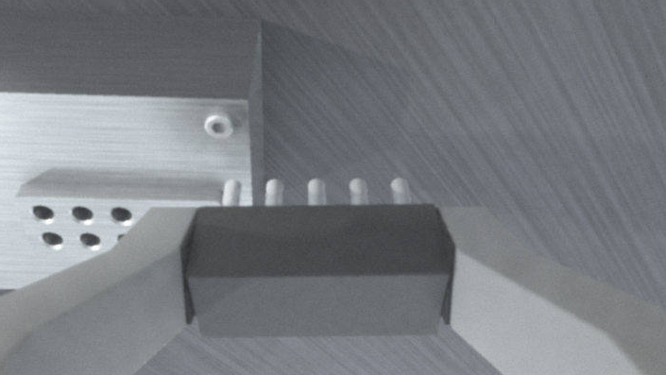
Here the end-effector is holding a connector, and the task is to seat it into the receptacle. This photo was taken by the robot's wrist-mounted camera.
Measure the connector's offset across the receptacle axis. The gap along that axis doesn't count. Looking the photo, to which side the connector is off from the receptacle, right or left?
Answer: Right
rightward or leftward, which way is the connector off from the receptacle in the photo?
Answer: rightward
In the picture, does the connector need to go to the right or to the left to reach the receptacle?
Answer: It needs to go to the left.
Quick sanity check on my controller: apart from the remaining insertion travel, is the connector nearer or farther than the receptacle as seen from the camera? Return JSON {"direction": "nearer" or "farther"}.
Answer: {"direction": "nearer"}
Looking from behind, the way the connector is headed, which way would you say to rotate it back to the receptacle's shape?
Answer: Clockwise.
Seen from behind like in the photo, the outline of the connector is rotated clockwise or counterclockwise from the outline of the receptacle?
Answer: counterclockwise
